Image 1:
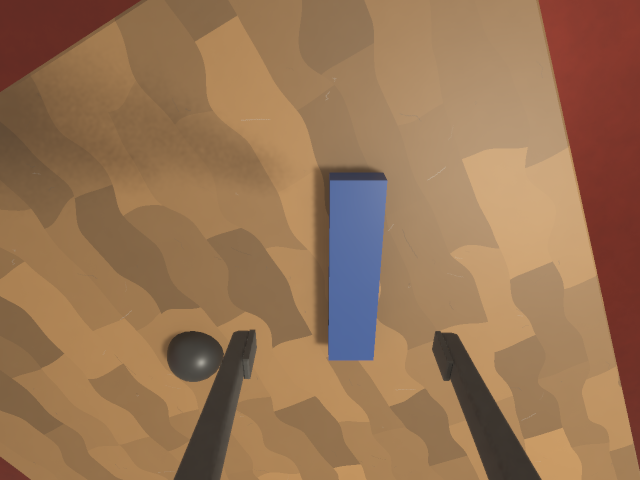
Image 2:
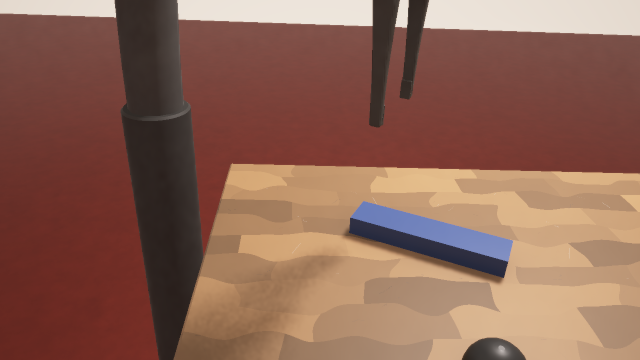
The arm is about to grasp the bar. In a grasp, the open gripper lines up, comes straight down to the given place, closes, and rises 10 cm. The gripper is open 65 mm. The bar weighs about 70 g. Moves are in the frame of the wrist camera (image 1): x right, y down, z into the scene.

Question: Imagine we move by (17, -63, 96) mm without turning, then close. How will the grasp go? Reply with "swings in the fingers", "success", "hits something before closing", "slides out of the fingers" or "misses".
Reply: success
